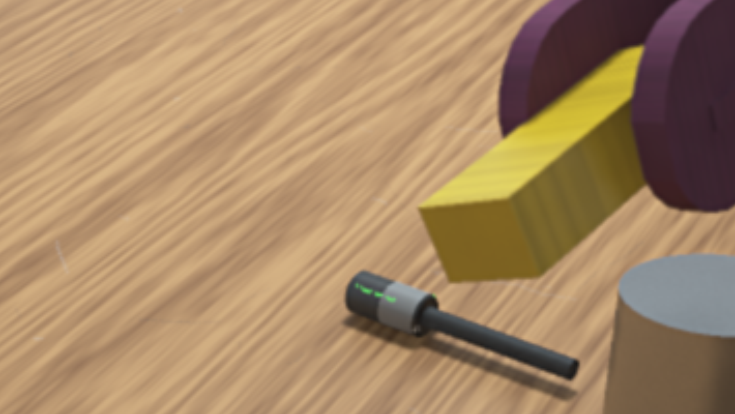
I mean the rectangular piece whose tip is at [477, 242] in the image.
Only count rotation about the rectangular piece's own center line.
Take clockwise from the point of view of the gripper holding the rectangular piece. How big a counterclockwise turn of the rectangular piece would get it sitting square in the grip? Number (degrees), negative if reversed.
9
